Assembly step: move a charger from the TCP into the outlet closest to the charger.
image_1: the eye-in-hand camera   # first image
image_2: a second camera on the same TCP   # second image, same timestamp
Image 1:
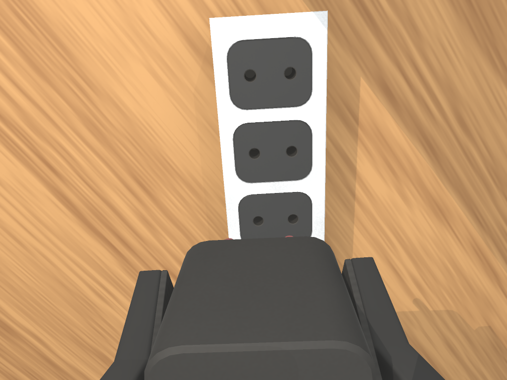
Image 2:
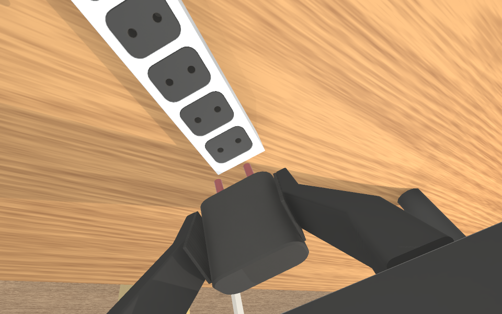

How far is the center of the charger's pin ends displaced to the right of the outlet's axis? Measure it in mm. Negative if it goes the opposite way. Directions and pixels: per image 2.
+7.5

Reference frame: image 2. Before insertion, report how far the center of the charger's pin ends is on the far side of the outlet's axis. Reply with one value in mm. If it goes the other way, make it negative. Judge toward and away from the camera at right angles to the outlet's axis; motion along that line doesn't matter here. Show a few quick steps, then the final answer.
Image 2: tip at [232, 173], outlet at [207, 114]
Image 1: tip at [259, 242], outlet at [273, 152]
Let g be the gap along the axis, d the offset away from image 2's camera, and s the offset to the right in image 2
s ≈ 7.5 mm
In image 2 it looks 34.6 mm out along the axis: 0.5 g + 0.87 d - 0.03 s = 34.6
In image 1 it looks 26.7 mm out along the axis: 0.29 g - 0.84 d - 0.47 s = 26.7
Solving: g = 82.6 mm, d = -7.5 mm
So: -7.5

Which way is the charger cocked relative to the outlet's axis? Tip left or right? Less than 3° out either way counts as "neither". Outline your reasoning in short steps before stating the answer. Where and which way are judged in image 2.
Tip at [232, 173]
50 mm back along its center line: [256, 252]
If it were straight, that would be at [252, 251]
The difference has a component of 4.1 px right
At about 2.34 px/mm, that's 4.1 / 2.34 = 1.8 mm
Its rear end leans asin(1.8 / 50) = 2° that way, so its tip points left
So: neither

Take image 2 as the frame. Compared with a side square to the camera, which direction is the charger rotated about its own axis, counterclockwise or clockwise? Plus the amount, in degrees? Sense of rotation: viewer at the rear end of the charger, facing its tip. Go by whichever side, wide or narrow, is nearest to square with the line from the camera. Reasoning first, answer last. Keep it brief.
Across its tip, its midline runs from [214, 182] to [249, 163]
Square to the camera, that would run from [212, 179] to [251, 167]
So it's rolled about 16° counterclockwise
So: 16° counterclockwise

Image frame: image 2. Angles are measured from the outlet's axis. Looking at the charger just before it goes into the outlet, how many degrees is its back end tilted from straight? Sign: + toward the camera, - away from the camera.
-2°
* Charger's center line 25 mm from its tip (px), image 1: [259, 287]
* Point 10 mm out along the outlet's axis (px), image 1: [274, 158]
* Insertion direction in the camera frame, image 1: [-0.01, -0.37, 0.93]
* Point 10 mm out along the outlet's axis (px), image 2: [208, 121]
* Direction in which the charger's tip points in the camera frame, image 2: [-0.26, -0.63, 0.73]
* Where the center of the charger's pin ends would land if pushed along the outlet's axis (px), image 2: [214, 105]
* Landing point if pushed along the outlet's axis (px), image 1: [254, 162]

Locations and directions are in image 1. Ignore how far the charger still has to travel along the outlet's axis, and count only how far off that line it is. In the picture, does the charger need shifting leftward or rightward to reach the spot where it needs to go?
It needs shifting rightward.

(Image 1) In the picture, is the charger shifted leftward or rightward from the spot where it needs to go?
It's shifted leftward.
